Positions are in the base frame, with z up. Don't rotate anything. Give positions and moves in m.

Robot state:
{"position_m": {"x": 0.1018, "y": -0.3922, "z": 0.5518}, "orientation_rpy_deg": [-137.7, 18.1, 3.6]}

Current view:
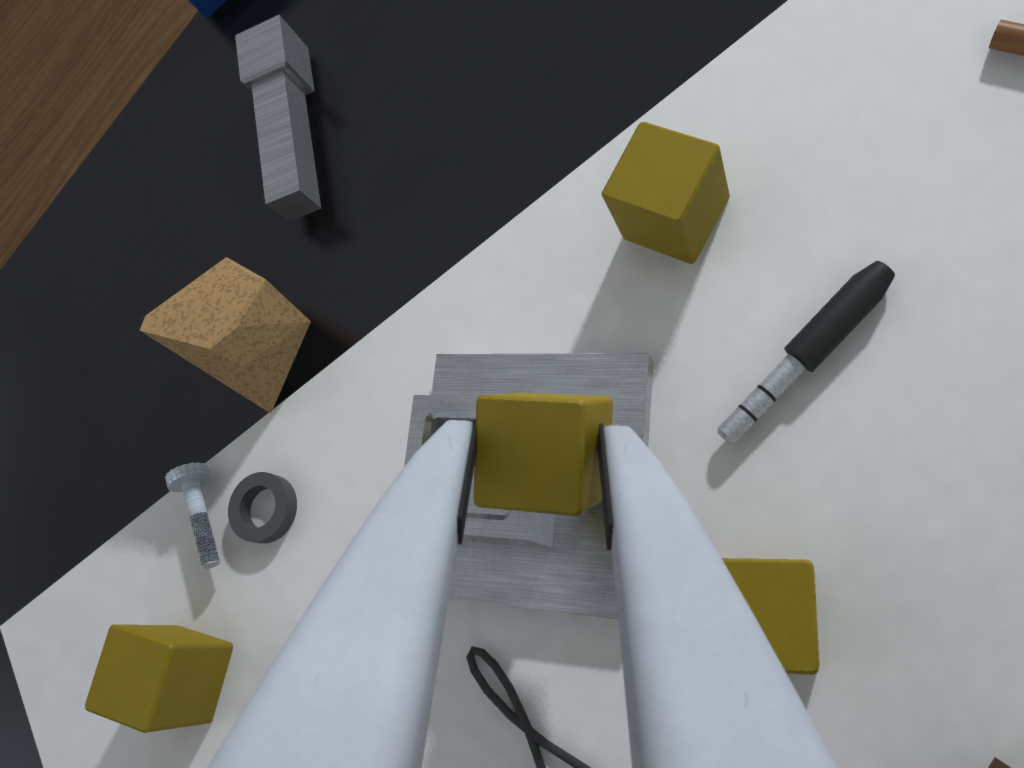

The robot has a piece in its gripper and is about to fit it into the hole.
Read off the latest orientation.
[-137.7, 18.1, 3.6]
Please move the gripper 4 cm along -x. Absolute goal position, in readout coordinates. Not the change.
{"x": 0.0618, "y": -0.3922, "z": 0.5518}
